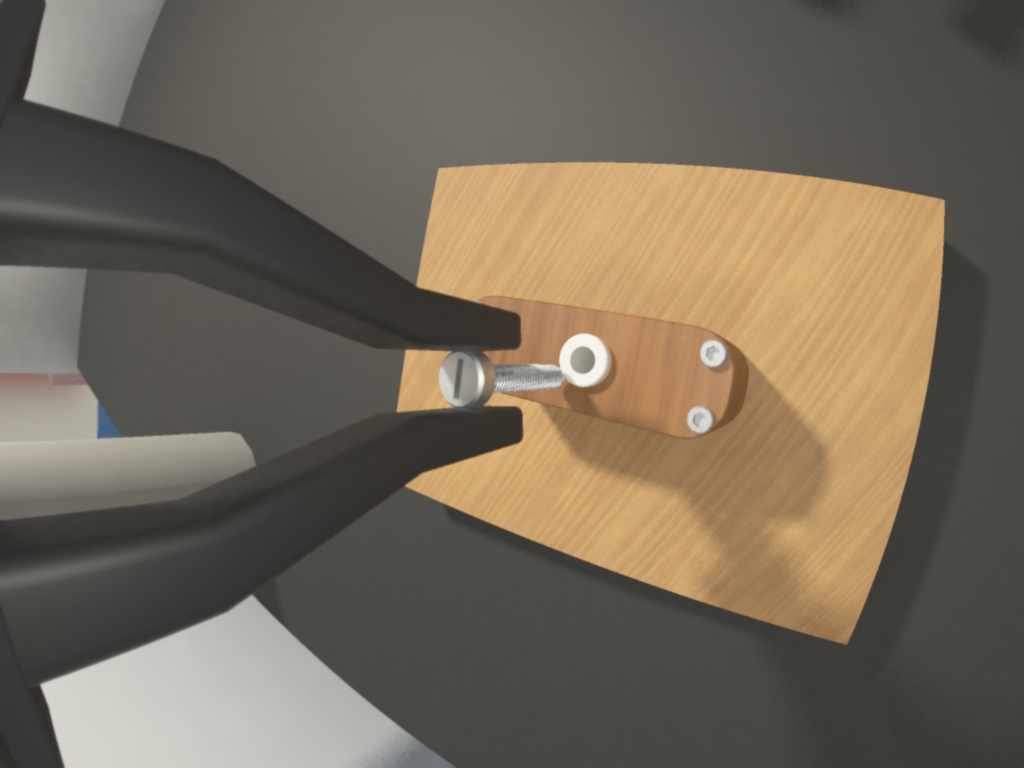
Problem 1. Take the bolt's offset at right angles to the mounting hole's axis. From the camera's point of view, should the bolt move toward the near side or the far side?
Toward the near side.
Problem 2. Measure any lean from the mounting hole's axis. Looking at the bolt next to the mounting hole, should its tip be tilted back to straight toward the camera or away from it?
Its tip should be tilted back away from the camera.
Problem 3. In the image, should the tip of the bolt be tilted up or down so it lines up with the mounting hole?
down
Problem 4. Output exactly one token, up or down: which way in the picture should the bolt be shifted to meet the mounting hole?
up
